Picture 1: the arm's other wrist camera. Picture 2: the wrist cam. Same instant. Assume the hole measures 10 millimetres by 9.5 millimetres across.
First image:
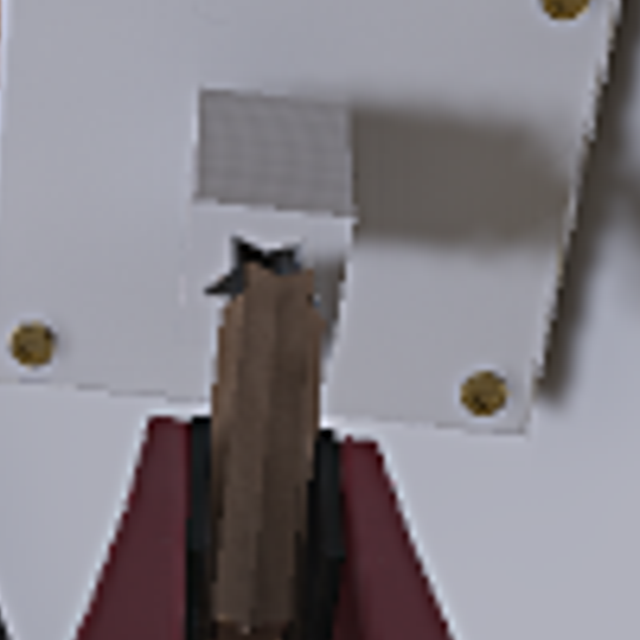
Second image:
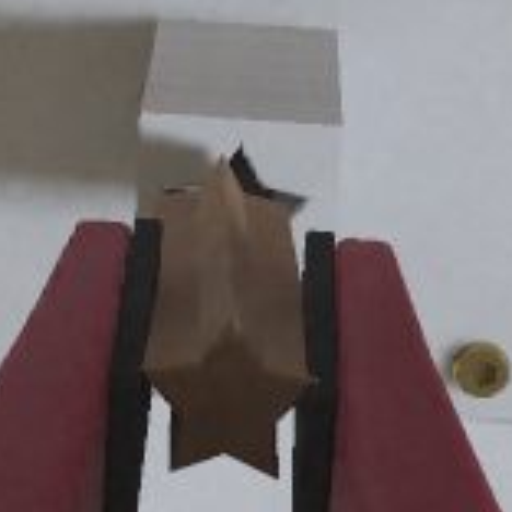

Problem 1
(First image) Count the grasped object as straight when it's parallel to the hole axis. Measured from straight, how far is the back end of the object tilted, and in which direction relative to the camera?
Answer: 8.6°, away from the camera
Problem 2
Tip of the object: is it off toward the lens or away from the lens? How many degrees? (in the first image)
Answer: Toward the lens, 8.6°
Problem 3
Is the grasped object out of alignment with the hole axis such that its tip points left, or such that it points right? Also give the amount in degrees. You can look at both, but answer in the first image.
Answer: Right, 2.9°
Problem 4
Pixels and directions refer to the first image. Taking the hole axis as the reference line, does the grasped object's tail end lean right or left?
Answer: Left
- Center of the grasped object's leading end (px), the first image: (275, 298)
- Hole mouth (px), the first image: (263, 283)
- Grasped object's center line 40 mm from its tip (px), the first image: (248, 620)
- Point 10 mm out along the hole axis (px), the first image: (263, 339)
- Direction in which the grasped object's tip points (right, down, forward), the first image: [0.06, -0.67, 0.74]
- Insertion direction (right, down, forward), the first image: [0.01, -0.56, 0.83]
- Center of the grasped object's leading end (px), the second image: (218, 220)
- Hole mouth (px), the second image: (234, 216)
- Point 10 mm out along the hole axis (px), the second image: (231, 271)
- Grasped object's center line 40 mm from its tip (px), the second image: (227, 385)
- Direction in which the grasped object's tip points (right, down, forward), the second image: [0.07, -0.14, 0.99]
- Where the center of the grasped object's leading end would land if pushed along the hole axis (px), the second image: (219, 210)
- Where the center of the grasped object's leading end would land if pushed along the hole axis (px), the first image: (275, 288)
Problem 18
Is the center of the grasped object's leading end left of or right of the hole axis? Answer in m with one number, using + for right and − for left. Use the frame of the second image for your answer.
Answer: -0.0011
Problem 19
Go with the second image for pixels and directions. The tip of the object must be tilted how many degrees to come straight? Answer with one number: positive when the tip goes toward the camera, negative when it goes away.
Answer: +8.9°
